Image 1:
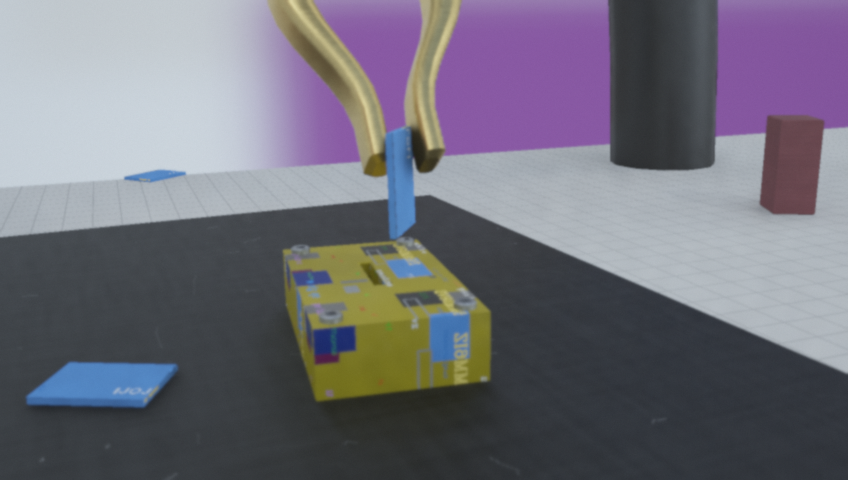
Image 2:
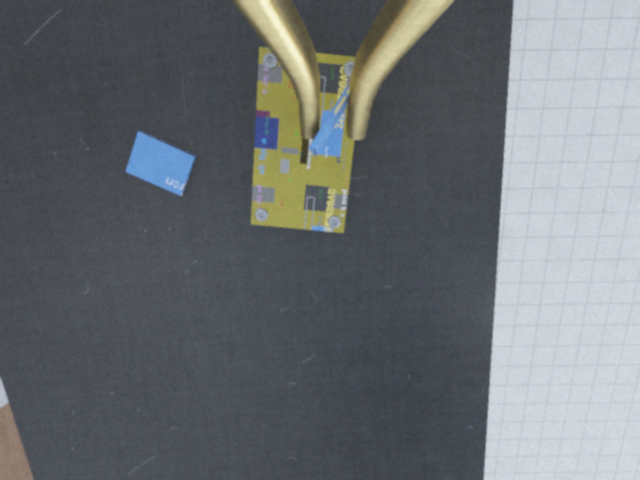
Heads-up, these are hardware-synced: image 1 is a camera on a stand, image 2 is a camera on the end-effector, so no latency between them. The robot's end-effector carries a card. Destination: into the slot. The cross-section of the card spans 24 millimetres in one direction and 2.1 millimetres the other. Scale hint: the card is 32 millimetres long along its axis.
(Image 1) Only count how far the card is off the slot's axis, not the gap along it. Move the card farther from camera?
No
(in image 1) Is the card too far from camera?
Yes
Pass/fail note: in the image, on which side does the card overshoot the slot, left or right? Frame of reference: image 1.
Right
